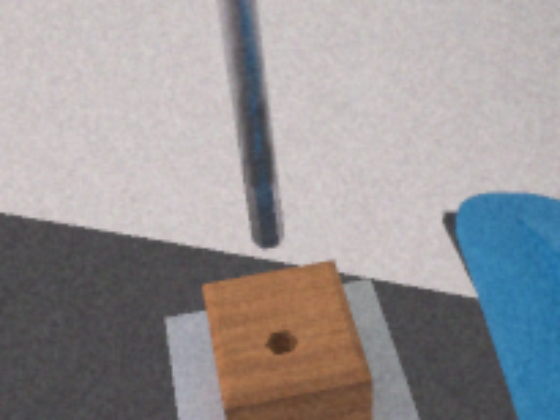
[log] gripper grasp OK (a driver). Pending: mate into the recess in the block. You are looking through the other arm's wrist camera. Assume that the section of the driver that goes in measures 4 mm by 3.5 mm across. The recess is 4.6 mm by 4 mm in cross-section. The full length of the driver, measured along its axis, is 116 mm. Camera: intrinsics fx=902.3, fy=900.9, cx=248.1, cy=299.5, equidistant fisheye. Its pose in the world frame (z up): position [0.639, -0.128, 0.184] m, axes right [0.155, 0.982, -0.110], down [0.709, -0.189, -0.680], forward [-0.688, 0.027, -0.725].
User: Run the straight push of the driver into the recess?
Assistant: Yes. It's lined up and straight, so push it straight in.

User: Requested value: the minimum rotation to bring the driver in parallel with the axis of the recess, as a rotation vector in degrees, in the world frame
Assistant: [0, 0, 0]

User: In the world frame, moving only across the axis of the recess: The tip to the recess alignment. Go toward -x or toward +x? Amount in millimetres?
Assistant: +x, 0.2 mm

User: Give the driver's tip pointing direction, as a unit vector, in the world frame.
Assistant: [0.00, 0.00, -1.00]

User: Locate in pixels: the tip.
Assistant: [268, 240]

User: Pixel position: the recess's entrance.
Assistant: [282, 342]

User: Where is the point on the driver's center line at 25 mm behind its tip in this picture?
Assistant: [245, 64]

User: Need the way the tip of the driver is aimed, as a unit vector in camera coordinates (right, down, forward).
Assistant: [0.11, 0.68, 0.72]

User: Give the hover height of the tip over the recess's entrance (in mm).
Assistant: 19.0 mm

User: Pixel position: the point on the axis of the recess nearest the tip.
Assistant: [269, 241]

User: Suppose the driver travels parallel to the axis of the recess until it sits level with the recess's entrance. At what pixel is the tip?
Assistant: [281, 341]

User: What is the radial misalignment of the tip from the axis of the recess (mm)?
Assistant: 0.2 mm
